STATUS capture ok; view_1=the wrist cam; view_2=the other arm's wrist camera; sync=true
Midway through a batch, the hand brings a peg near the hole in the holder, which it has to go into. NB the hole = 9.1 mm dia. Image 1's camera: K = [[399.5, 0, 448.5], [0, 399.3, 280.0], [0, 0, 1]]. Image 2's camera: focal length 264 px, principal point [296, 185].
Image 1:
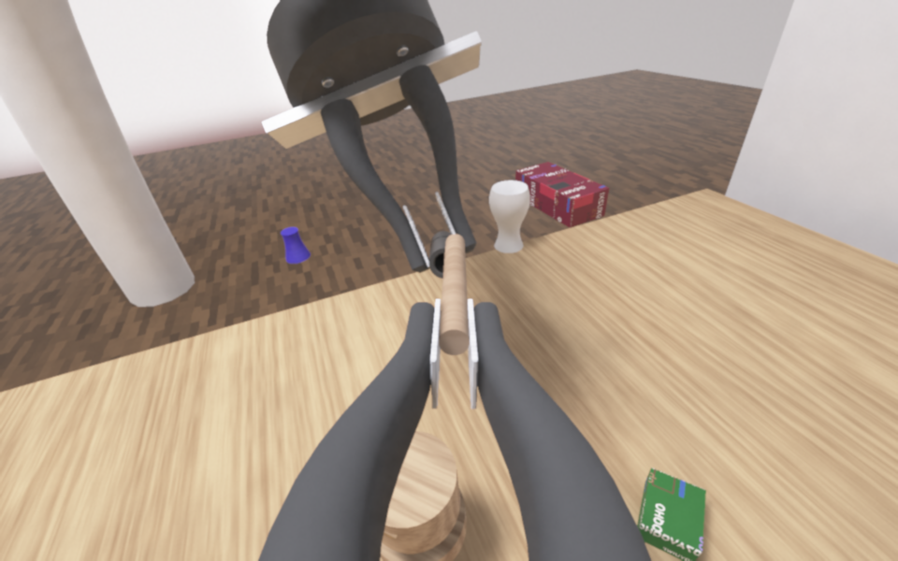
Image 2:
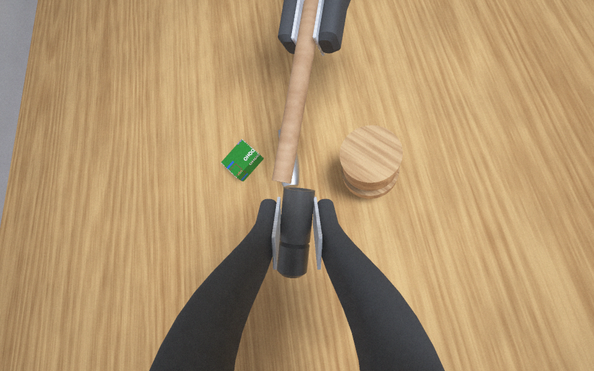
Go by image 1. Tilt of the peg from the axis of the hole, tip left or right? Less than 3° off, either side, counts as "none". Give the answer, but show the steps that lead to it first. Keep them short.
Tip at [455, 243]
50 mm back along its center line: [454, 299]
If it were straight, that would be at [461, 281]
The difference has a component of 6.9 px left
At about 3.3 px/mm, that's 6.9 / 3.3 = 2.1 mm
Its back end leans asin(2.1 / 50) = 2° that way, so its tip points right
So: none
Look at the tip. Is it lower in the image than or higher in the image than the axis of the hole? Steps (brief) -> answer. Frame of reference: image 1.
Tip at [455, 243], hole at [444, 263]
Gap along the axis ≈ 3.0 mm
Pushed straight in, it lands at [454, 241]
Its miss has a component of 22.1 px toward the top of the picture
Scale that way ≈ 2.26 px/mm
Offset = 22.1 / 2.26 = 9.8 mm
So: Higher
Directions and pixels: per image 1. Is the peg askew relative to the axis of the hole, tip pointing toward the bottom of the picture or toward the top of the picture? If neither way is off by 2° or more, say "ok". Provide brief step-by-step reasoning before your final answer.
Tip at [455, 243]
50 mm back along its center line: [454, 299]
If it were straight, that would be at [461, 281]
The difference has a component of 18.4 px toward the bottom of the picture
At about 3.1 px/mm, that's 18.4 / 3.1 = 5.9 mm
Its back end leans asin(5.9 / 50) = 7° that way, so its tip points toward the top of the picture
So: Up
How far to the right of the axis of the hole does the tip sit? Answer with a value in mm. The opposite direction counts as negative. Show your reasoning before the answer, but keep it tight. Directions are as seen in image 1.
Tip at [455, 243], hole at [444, 263]
Gap along the axis ≈ 3.0 mm
Pushed straight in, it lands at [454, 241]
Its miss has a component of 10.0 px right
Scale that way ≈ 2.33 px/mm
Offset = 10.0 / 2.33 = 4.3 mm
So: 4.3
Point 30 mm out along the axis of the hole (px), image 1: [446, 286]
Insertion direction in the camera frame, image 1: [-0.02, -0.32, 0.95]
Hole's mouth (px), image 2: [299, 189]
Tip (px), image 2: [281, 182]
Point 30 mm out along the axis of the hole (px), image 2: [306, 118]
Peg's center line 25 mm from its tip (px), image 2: [292, 121]
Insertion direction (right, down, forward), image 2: [-0.09, 0.99, 0.08]
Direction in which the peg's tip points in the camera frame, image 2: [-0.18, 0.98, -0.01]
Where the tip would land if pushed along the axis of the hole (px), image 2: [280, 189]
